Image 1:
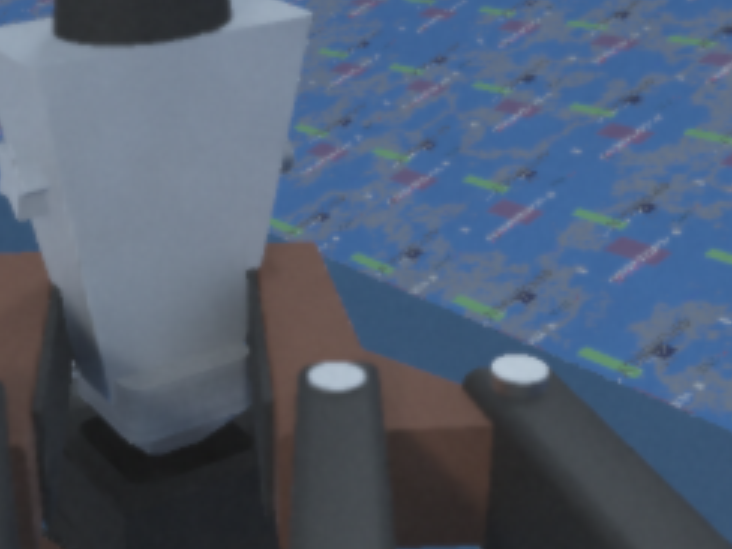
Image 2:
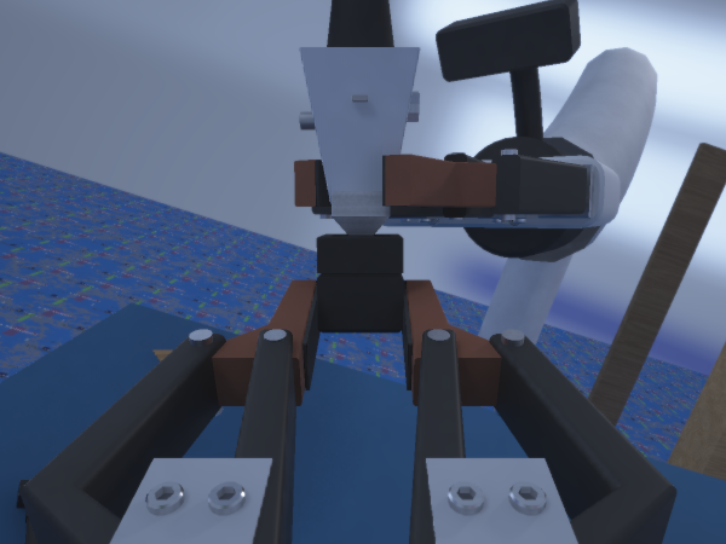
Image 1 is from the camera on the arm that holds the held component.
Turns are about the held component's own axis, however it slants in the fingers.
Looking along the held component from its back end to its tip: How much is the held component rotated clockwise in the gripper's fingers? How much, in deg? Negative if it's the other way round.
-29
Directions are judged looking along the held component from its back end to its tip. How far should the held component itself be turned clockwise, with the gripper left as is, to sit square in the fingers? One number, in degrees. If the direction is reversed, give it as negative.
29
